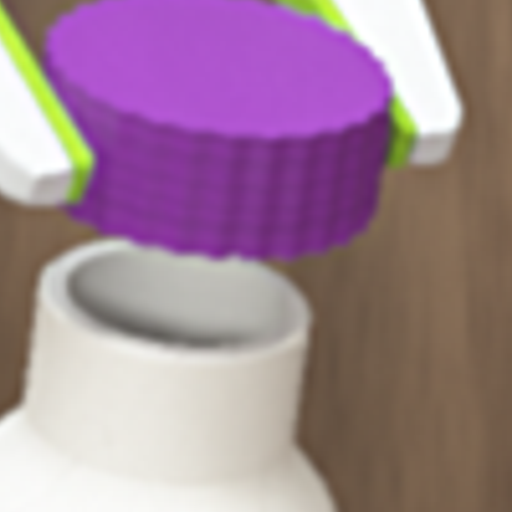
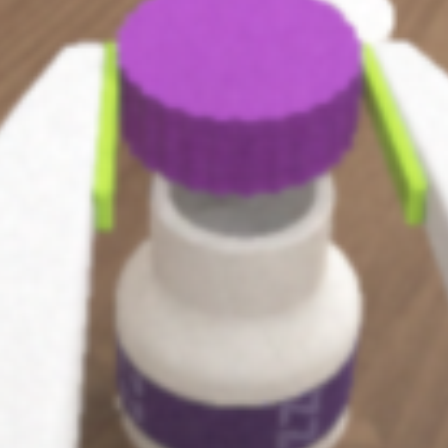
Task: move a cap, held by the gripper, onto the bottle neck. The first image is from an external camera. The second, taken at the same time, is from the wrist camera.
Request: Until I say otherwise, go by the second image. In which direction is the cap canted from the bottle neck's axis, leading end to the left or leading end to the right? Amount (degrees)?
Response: 0 deg
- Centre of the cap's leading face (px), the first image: (204, 184)
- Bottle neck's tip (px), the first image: (175, 296)
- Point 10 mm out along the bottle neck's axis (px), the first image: (190, 187)
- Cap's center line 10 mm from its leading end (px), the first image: (219, 74)
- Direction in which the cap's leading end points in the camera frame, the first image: [-0.11, 0.93, 0.35]
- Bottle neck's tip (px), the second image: (242, 187)
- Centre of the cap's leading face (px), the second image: (237, 118)
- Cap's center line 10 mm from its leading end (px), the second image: (240, 51)
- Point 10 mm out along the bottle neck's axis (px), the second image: (244, 125)
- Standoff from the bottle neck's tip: 10.5 mm
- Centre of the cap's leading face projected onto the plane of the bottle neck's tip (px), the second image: (235, 184)
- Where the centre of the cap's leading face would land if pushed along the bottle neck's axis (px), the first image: (188, 298)
